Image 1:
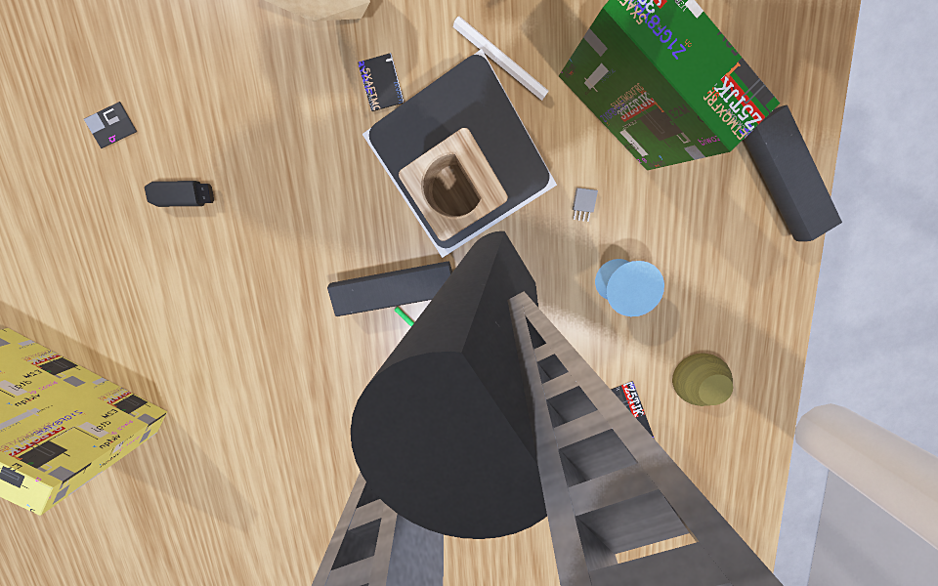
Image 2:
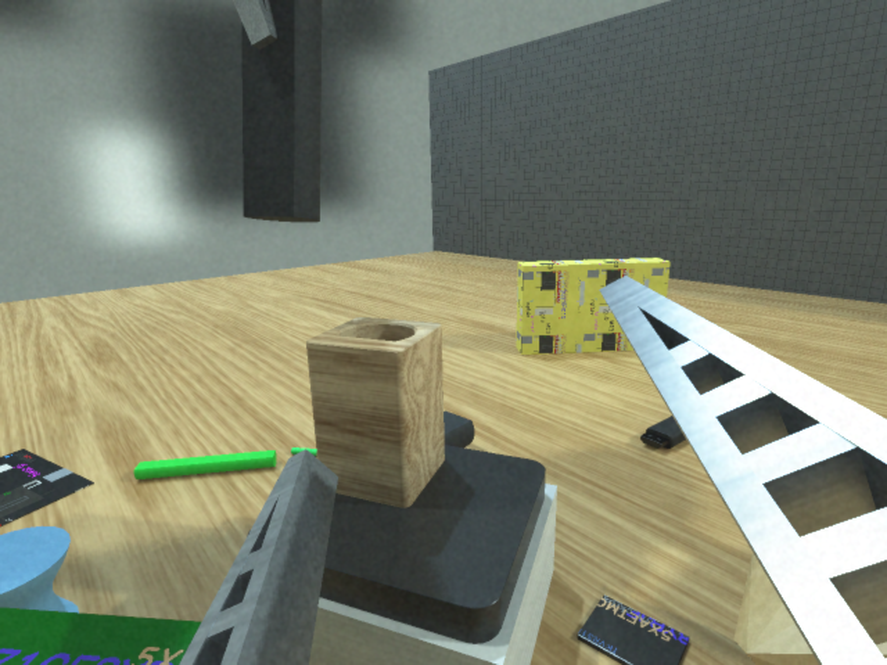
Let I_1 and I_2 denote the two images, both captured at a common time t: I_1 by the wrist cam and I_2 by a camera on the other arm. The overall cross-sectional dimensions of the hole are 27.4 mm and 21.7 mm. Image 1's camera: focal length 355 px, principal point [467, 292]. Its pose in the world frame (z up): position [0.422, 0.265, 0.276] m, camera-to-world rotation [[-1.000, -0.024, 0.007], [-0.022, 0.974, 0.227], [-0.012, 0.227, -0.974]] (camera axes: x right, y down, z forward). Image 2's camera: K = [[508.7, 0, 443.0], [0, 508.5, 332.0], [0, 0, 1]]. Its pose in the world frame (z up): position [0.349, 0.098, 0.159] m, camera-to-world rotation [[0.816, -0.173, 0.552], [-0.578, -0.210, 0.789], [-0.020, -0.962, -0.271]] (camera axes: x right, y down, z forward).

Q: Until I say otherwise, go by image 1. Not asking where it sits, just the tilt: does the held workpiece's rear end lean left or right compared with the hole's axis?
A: Left
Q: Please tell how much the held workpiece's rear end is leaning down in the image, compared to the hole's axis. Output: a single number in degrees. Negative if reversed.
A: 5
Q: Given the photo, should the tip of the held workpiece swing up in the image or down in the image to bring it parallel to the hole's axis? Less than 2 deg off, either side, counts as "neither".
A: Down
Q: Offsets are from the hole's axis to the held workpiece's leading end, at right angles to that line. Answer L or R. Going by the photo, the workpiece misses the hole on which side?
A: R
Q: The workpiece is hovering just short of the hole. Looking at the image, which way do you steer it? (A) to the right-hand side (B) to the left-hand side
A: B
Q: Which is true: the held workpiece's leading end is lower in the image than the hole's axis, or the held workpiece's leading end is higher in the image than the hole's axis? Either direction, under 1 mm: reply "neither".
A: Lower
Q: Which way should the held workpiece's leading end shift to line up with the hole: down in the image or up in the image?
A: Up
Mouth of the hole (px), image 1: [453, 186]
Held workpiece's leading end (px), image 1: [502, 268]
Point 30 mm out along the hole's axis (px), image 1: [449, 181]
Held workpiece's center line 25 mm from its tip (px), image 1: [497, 288]
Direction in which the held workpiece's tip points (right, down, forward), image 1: [0.15, -0.30, 0.94]
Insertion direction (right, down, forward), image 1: [0.01, -0.23, 0.97]
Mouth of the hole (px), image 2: [377, 331]
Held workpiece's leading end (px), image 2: [282, 218]
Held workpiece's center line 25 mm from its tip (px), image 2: [282, 147]
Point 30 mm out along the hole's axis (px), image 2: [372, 247]
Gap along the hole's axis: 40 mm
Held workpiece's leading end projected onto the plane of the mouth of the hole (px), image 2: [293, 324]
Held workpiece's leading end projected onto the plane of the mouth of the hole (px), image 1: [495, 254]
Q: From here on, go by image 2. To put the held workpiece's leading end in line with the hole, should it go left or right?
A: Right
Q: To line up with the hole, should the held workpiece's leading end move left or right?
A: Right
